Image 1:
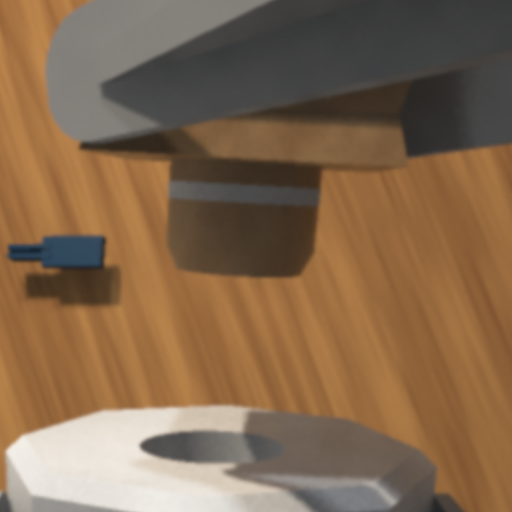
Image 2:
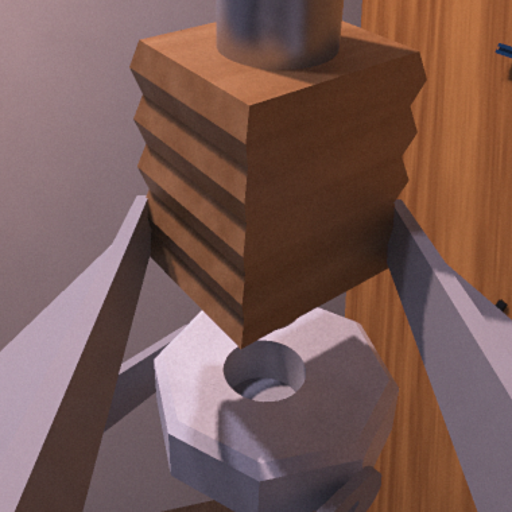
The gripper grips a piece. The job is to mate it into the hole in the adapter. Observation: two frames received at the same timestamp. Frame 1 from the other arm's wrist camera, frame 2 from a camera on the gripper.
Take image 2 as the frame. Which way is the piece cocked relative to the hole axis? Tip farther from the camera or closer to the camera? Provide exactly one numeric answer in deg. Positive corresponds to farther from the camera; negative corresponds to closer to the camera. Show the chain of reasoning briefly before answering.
If it were straight, the piece would be seen about 50° from end-on
It's seen about 47° from end-on
Its tail end leans 50 - 47 = 3° closer to the camera, so its tip points farther from the camera
=> 3

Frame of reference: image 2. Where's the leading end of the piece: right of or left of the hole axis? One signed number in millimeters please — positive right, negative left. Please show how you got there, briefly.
Tip at [265, 304], hole at [264, 369]
Gap along the axis ≈ 22.8 mm
Pushed straight in, it lands at [262, 382]
Its miss has a component of 1.8 px left
Scale that way ≈ 4.35 px/mm
Offset = 1.8 / 4.35 = 0.4 mm
=> -0.4

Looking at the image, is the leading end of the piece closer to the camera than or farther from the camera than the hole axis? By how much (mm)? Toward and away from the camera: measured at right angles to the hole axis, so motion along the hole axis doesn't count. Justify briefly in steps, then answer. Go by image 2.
Image 2: tip at [265, 304], hole at [264, 369]
Image 1: tip at [238, 271], hole at [212, 446]
Let g be the gap along the axis, d the offset away from image 2's camera, and s the offset to the right in image 2
s ≈ -0.4 mm
In image 2 it looks 13.2 mm out along the axis: 0.7 g + 0.71 d = 13.2
In image 1 it looks 21.5 mm out along the axis: 0.97 g + 0.16 d + 0.17 s = 21.5
Solving: g = 22.9 mm, d = -4.0 mm
=> Closer, 4.0 mm

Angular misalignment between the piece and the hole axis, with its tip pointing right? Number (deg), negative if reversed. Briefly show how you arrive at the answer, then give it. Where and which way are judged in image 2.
Tip at [265, 304]
50 mm back along its center line: [275, 87]
If it were straight, that would be at [273, 81]
The difference has a component of 2.4 px right
At about 5.79 px/mm, that's 2.4 / 5.79 = 0.4 mm
Its tail end leans asin(0.4 / 50) = 0° that way
=> 0
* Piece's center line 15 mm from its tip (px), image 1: [247, 141]
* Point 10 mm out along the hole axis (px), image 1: [213, 370]
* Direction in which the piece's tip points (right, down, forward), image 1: [-0.05, 0.96, 0.29]
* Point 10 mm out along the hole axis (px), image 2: [265, 336]
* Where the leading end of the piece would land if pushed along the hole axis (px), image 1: [232, 452]

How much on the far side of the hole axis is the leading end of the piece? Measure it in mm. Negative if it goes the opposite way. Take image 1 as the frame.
-3.1

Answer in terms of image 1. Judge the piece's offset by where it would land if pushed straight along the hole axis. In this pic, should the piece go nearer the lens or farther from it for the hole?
Farther
